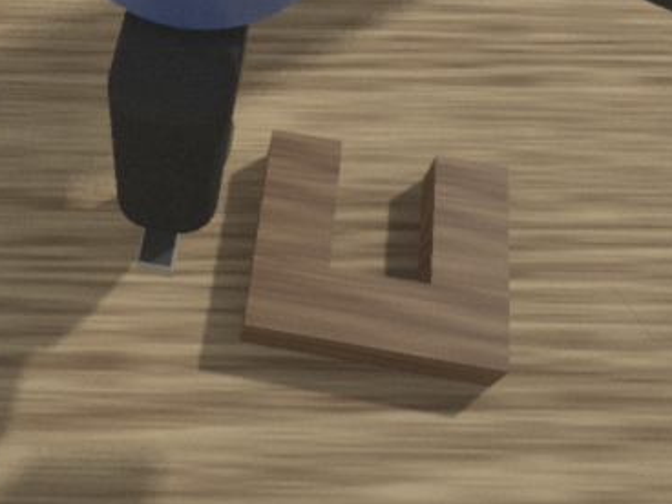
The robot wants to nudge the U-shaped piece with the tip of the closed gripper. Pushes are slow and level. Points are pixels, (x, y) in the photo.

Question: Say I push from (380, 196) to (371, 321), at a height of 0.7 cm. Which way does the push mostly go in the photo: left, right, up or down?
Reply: down

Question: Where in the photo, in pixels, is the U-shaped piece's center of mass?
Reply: (375, 264)

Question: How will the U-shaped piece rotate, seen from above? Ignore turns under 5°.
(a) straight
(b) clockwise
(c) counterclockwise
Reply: a
